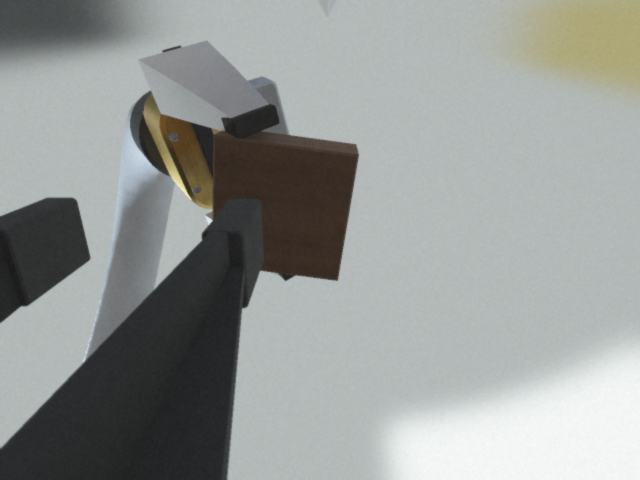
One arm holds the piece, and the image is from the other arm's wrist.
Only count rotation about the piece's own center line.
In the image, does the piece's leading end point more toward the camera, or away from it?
Toward
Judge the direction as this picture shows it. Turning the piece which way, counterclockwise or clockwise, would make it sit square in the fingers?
Counterclockwise
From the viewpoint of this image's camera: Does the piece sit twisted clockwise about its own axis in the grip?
Yes
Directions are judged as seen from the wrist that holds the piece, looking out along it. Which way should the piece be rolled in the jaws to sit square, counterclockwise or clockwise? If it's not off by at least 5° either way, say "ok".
Clockwise
